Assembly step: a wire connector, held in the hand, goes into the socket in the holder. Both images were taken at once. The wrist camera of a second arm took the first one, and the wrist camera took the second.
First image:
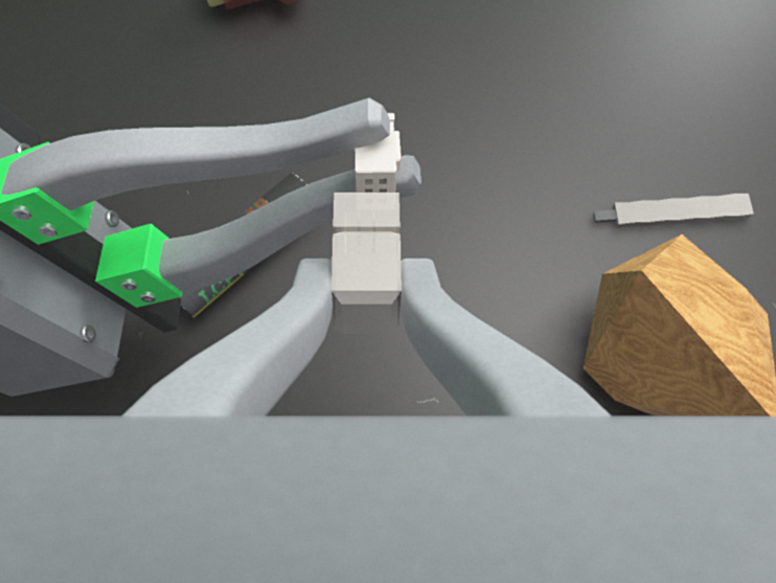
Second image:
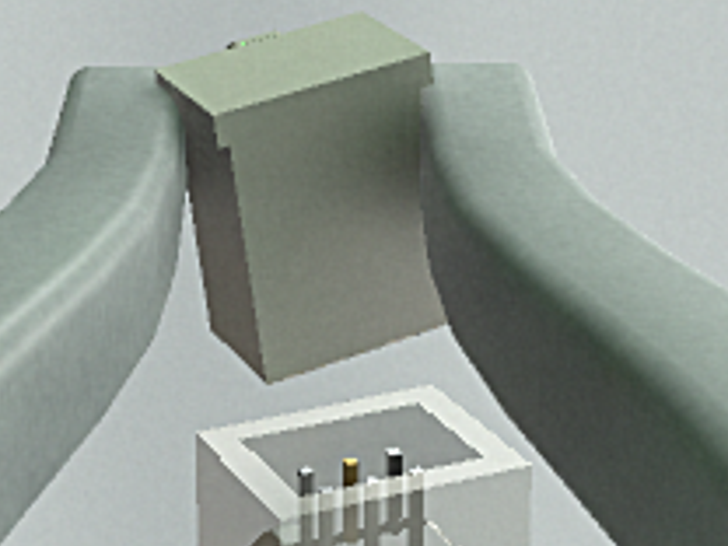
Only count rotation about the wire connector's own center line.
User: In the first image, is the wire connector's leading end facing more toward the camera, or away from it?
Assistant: toward
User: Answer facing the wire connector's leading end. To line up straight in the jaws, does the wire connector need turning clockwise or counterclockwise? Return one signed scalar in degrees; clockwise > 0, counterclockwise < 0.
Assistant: -24
